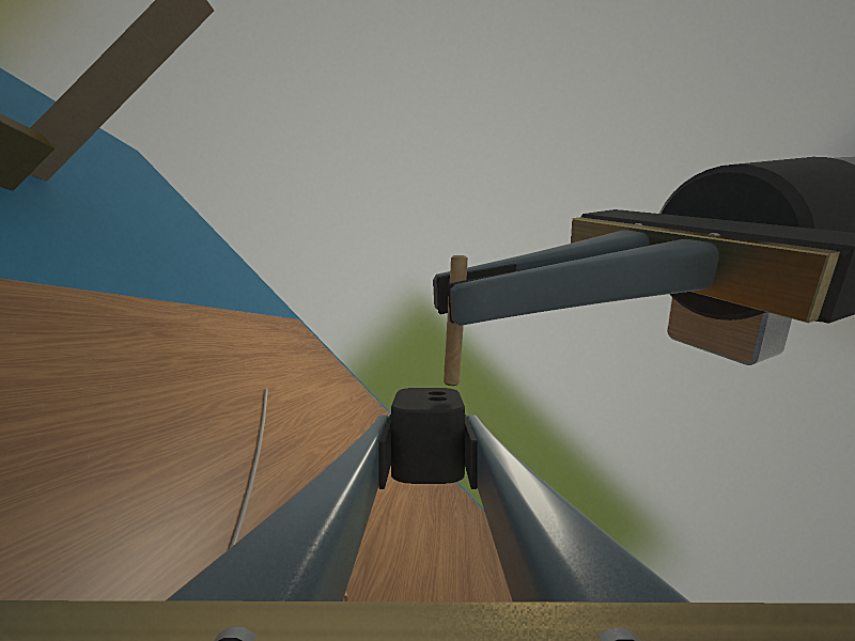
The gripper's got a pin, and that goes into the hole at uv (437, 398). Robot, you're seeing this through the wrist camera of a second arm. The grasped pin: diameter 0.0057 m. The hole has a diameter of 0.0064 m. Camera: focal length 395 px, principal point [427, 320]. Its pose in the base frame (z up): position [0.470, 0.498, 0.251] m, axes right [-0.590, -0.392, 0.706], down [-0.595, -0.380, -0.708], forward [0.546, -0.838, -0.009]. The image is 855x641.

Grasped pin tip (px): [451, 384]
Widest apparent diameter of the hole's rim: 19 px
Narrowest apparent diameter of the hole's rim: 4 px
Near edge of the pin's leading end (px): [451, 385]
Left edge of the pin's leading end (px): [445, 383]
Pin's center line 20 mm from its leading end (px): [454, 327]
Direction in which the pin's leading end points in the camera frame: [-0.06, 0.99, 0.10]
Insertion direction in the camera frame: [0.00, 1.00, 0.02]
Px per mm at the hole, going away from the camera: 0.6
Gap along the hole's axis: 4.5 mm
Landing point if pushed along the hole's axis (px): [451, 397]

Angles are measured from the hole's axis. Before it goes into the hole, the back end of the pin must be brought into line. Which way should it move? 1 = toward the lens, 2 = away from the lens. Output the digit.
2

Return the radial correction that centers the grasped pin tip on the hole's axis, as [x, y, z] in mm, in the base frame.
[1.4, 4.1, -3.4]

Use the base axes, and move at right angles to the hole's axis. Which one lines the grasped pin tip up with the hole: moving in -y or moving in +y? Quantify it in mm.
4.1 mm +y

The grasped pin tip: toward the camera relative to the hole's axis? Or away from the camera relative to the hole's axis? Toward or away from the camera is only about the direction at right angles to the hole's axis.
Away

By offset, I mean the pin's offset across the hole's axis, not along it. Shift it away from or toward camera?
Toward

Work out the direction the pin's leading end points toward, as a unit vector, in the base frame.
[-0.50, -0.44, -0.74]

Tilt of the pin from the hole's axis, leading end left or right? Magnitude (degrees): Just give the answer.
3° left

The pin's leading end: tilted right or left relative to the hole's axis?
Left
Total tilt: 6°
